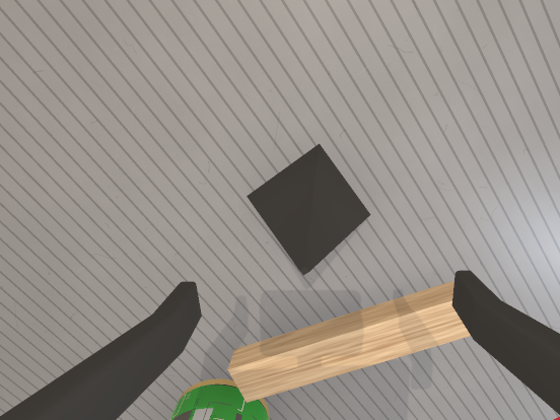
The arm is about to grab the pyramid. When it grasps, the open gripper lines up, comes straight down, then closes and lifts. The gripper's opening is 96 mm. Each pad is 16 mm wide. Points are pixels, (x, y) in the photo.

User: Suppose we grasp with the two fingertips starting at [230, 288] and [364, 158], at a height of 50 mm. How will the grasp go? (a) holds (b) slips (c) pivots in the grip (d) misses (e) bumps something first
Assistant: a
